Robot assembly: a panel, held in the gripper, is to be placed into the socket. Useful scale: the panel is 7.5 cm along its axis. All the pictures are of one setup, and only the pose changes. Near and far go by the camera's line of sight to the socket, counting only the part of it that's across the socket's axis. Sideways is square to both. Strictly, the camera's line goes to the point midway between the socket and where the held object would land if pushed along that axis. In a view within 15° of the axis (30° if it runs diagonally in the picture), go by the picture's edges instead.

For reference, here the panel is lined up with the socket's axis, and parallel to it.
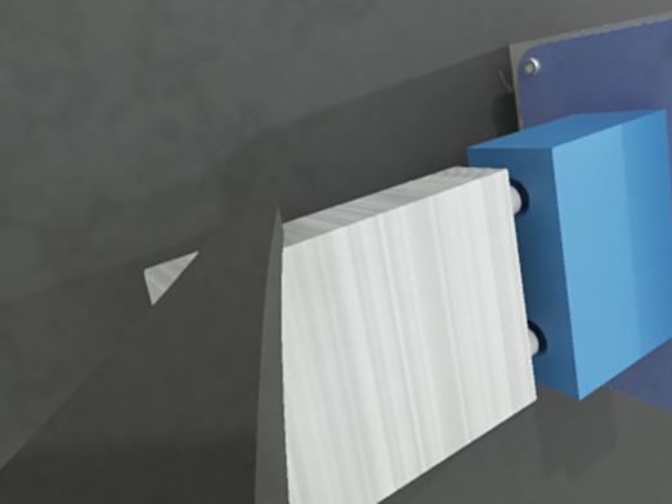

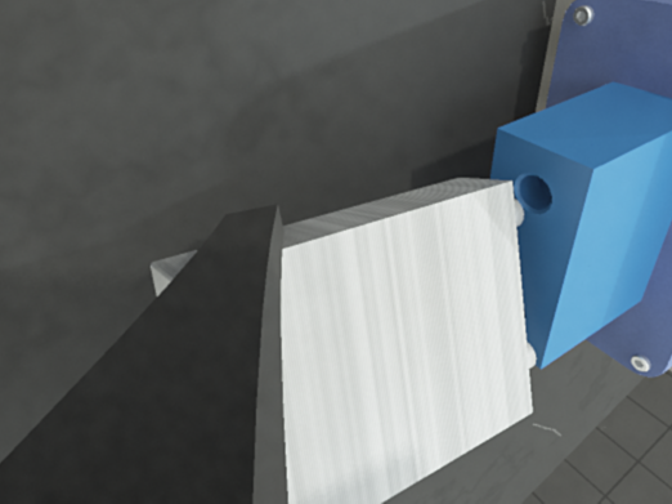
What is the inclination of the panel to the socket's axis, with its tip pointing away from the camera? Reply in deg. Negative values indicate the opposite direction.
+6

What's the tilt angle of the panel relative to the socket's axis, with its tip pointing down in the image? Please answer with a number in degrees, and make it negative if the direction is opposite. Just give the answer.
+5

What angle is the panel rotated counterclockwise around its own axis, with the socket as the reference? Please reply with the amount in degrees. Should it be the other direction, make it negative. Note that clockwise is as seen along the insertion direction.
+22

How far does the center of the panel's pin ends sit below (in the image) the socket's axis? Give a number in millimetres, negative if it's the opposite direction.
+4.8
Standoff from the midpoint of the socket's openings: 3.1 mm

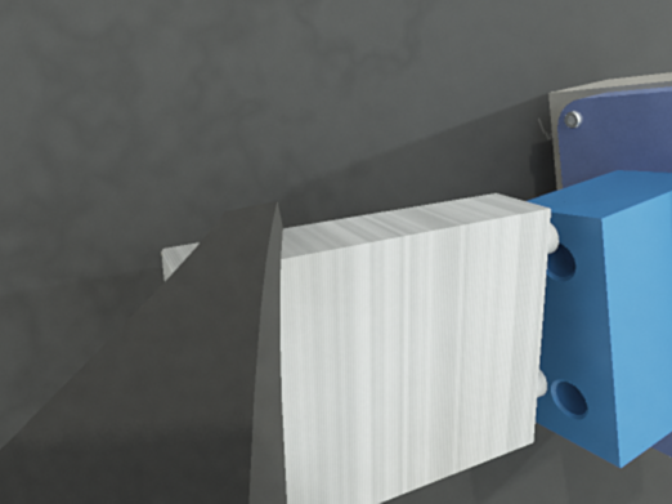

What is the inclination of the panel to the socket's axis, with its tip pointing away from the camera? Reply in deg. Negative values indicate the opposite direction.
0

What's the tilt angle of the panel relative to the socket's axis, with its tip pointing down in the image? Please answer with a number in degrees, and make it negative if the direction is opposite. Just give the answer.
+7

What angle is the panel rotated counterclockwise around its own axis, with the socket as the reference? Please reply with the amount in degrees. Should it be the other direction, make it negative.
-6

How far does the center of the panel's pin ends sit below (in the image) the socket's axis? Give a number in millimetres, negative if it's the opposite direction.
-5.7
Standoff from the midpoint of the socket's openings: 6.4 mm
